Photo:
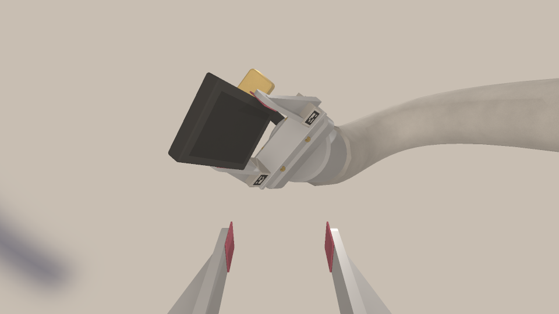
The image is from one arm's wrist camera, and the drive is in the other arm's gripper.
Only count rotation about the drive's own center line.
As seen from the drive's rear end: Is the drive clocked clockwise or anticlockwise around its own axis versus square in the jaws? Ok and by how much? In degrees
12° clockwise

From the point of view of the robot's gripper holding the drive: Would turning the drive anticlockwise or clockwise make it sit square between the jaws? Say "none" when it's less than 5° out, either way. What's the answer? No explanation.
anticlockwise

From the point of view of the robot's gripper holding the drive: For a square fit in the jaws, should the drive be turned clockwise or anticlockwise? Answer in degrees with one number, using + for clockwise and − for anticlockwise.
-12

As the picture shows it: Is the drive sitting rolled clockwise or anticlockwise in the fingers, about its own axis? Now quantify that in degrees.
12° anticlockwise
